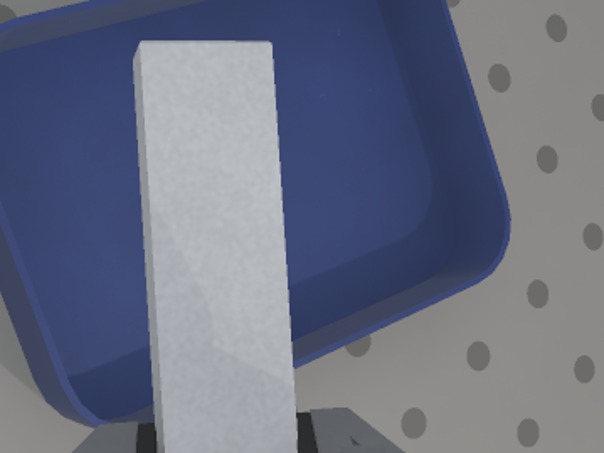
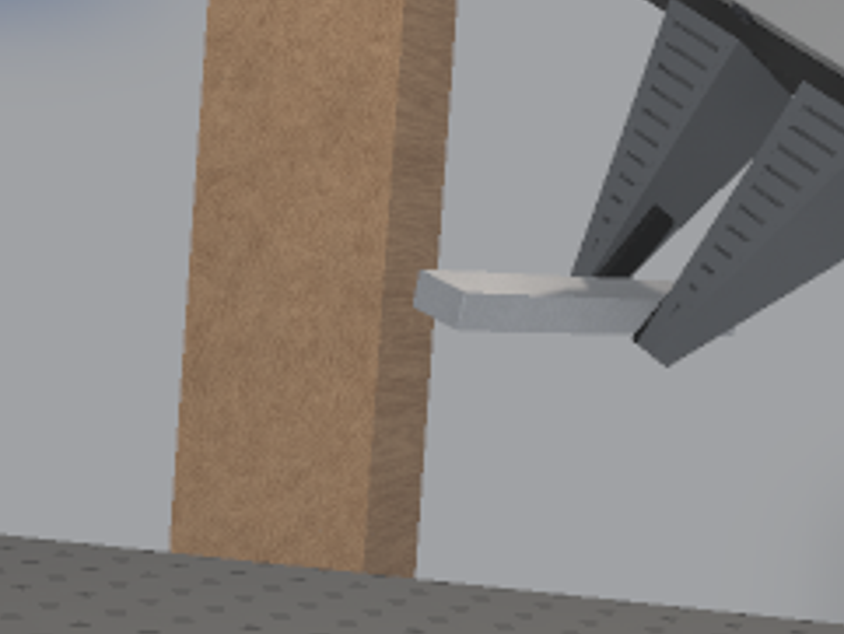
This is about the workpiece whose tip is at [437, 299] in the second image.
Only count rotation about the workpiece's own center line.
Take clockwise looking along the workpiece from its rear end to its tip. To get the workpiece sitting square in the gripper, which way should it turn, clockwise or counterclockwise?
counterclockwise
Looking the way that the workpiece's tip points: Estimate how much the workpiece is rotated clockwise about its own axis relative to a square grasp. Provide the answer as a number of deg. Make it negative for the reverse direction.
11
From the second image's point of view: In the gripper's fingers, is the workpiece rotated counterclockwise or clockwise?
counterclockwise
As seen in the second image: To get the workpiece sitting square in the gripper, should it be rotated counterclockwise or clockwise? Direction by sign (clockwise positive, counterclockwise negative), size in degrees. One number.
11
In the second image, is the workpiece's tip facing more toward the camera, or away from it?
toward
